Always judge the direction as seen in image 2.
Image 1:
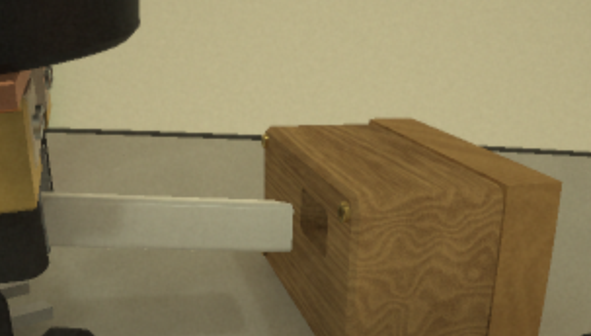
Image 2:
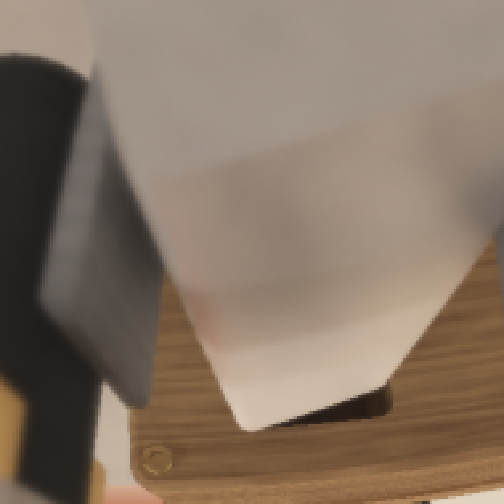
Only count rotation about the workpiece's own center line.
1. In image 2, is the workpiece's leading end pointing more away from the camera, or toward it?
Away
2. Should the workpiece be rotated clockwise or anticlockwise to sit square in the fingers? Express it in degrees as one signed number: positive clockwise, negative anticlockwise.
20
